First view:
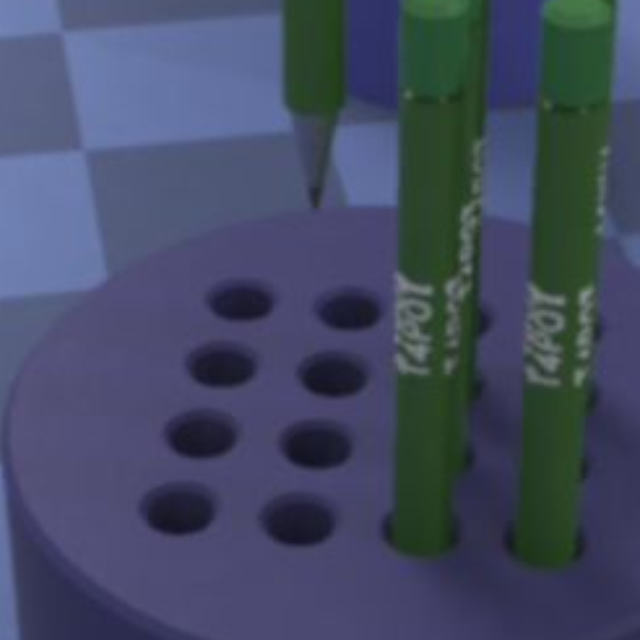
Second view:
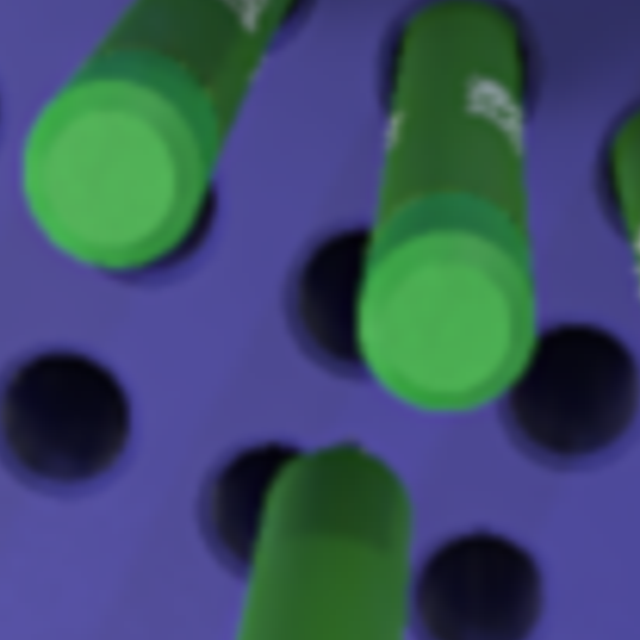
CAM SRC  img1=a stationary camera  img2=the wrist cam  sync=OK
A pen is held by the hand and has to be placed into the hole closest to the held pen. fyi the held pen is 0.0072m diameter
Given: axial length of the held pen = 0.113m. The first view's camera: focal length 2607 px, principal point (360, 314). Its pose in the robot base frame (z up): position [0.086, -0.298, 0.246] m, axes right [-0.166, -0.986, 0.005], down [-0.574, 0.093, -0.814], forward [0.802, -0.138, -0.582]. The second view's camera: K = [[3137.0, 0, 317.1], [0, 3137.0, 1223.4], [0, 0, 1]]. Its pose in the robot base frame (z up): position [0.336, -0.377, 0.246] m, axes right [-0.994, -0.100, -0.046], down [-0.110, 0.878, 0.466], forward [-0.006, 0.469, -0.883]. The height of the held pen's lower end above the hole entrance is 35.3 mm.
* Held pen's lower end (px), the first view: (315, 209)
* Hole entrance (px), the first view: (318, 443)
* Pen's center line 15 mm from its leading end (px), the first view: (314, 97)
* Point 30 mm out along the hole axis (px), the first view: (317, 243)
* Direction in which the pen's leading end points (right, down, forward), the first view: [0.00, 0.81, 0.58]
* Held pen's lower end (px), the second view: (351, 443)
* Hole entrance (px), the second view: (363, 299)
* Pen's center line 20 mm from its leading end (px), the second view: (335, 548)
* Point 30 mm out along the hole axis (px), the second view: (345, 413)
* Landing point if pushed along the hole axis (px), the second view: (372, 305)
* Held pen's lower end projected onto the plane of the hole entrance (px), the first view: (316, 446)
